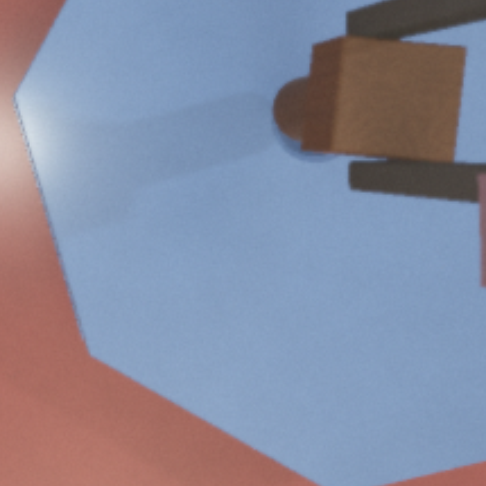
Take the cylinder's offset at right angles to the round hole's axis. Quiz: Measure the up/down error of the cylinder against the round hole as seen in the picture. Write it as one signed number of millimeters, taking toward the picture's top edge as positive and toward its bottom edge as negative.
+2.9 mm
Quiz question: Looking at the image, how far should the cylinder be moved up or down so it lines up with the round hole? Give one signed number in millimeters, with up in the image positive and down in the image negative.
-2.9 mm
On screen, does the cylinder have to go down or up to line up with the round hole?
Down
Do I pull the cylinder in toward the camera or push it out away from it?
Push it out away from the camera, 5.2 mm.
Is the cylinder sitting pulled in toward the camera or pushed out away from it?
Pulled in toward the camera, 5.2 mm.
